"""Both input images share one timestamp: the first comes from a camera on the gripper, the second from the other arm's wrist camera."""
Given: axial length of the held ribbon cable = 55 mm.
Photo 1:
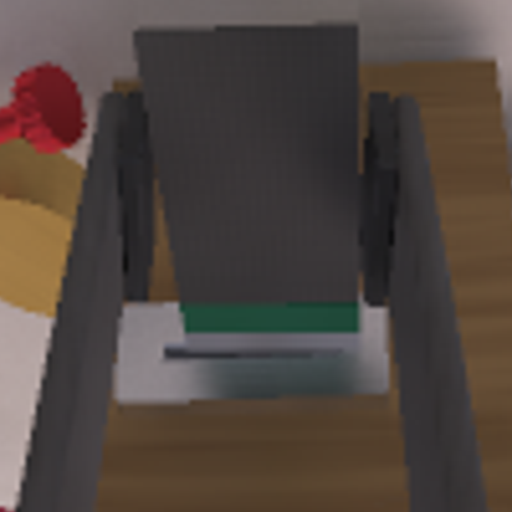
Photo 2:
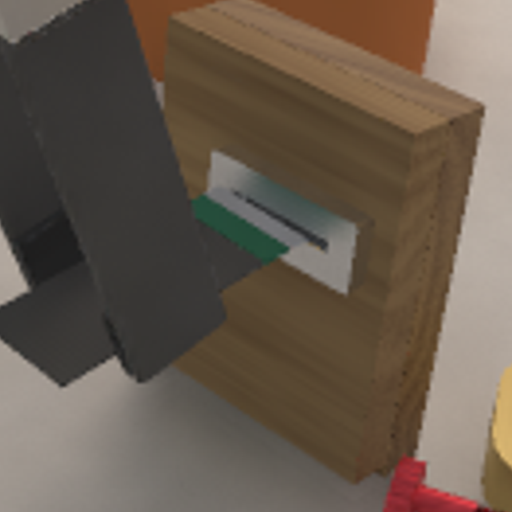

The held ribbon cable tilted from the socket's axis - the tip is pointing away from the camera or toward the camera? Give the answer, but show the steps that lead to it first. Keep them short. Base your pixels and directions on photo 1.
If it were straight, the held ribbon cable would be seen about 26° from end-on
It's seen about 36° from end-on
Its back end leans 36 - 26 = 10° away from the camera, so its tip points toward the camera
Final answer: toward
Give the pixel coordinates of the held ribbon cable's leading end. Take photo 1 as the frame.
[273, 347]
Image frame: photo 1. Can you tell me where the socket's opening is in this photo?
[250, 348]
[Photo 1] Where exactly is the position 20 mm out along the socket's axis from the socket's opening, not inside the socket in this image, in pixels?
[232, 276]
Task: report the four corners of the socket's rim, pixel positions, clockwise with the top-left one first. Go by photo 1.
[163, 344], [340, 338], [340, 352], [162, 358]
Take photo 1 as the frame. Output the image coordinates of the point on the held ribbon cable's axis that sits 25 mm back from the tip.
[262, 223]
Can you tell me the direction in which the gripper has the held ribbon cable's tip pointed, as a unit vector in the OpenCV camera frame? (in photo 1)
[0.09, 0.67, 0.74]
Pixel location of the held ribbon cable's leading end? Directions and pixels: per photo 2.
[260, 213]
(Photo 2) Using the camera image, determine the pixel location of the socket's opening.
[278, 220]
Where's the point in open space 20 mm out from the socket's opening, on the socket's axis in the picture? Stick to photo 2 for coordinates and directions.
[201, 254]
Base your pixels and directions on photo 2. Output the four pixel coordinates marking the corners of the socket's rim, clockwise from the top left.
[232, 190], [326, 242], [325, 252], [231, 200]
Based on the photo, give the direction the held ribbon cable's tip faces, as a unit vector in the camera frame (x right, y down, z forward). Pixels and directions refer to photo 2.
[0.68, -0.43, 0.59]
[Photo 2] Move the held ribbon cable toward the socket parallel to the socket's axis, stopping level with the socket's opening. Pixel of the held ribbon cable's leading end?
[265, 210]
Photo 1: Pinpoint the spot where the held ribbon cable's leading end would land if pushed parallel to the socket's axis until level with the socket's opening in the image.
[274, 352]
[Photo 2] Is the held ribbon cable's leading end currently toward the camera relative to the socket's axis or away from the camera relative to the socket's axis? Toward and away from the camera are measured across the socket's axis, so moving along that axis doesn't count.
away
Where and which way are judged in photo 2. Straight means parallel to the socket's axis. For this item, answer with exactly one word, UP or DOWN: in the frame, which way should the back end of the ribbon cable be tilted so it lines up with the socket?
UP
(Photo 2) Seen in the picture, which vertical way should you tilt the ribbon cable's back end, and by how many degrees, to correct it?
Up, 6°
